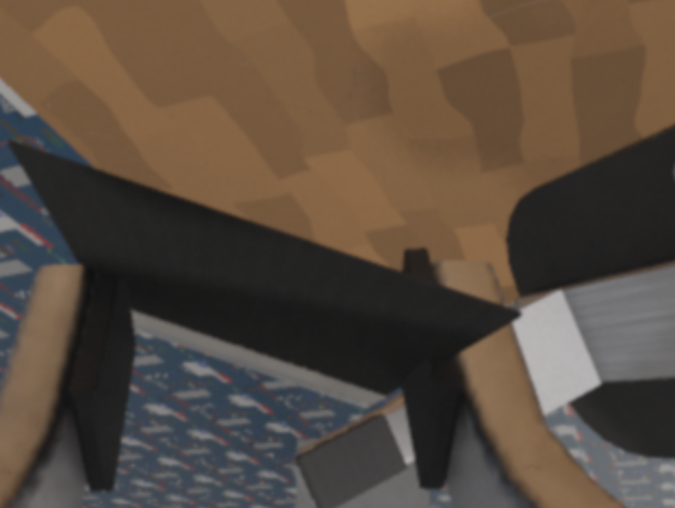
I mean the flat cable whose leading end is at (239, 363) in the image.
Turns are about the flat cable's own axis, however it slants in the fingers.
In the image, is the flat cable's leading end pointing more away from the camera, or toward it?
away
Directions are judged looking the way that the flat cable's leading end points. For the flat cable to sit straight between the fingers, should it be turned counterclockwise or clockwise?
counterclockwise
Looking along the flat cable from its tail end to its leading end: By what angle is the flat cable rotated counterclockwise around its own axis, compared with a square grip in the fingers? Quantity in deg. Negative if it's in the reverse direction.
-19
